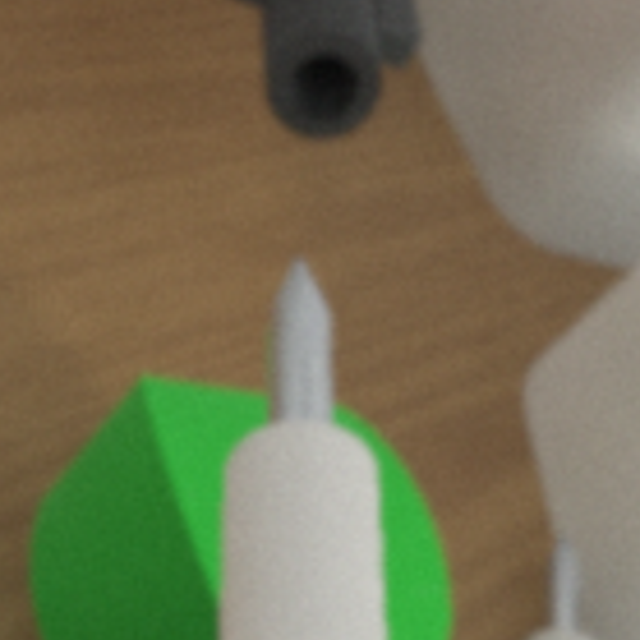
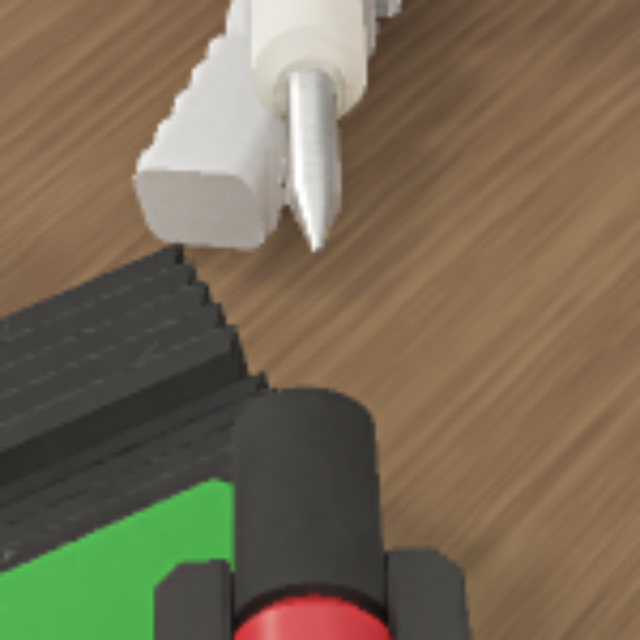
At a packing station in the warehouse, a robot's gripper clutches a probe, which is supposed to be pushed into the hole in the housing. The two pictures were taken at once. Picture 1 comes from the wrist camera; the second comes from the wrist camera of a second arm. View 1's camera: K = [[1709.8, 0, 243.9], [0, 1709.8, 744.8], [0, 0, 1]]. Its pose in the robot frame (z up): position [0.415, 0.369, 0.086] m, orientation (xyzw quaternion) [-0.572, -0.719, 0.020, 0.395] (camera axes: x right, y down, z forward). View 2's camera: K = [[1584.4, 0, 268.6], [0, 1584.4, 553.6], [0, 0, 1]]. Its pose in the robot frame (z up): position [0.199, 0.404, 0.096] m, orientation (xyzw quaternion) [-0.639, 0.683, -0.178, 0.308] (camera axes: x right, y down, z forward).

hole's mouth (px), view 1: (323, 87)
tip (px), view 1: (297, 262)
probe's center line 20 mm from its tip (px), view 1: (299, 433)
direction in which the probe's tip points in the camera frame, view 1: [0.01, -0.80, 0.60]
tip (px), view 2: (317, 251)
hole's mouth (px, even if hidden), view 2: (304, 429)
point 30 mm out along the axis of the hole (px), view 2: (294, 149)
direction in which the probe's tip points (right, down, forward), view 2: [0.01, 0.78, -0.63]
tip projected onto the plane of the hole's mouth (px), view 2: (326, 463)
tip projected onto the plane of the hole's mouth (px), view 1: (287, 121)

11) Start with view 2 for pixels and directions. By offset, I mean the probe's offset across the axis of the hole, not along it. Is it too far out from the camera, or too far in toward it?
Too far out from the camera, 4 mm.

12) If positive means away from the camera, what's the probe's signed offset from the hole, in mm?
+4 mm

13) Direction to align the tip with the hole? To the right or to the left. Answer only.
left

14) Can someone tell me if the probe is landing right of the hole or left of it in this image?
It's landing right of it.

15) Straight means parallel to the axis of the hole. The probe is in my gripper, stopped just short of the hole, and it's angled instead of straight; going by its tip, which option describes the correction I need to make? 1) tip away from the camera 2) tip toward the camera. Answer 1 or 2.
1

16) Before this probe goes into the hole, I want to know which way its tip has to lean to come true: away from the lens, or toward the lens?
Away from the lens

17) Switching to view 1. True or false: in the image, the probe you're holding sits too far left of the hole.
True

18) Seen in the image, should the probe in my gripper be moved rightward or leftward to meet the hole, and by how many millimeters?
Rightward, 3 mm
